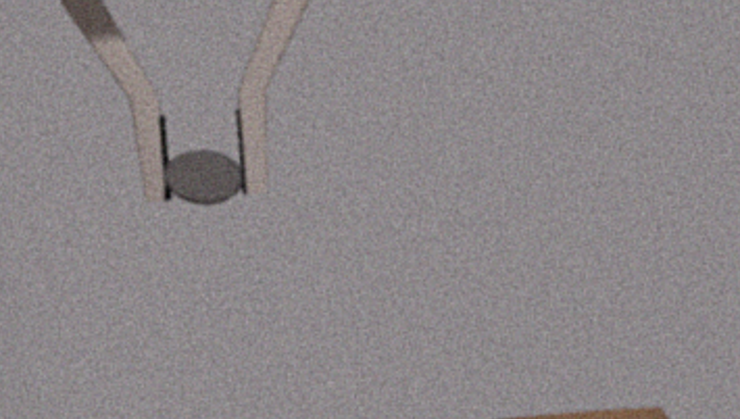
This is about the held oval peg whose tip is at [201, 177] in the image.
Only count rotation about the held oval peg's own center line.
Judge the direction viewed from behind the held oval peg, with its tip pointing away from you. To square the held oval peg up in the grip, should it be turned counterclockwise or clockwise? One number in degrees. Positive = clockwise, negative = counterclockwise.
+14.0
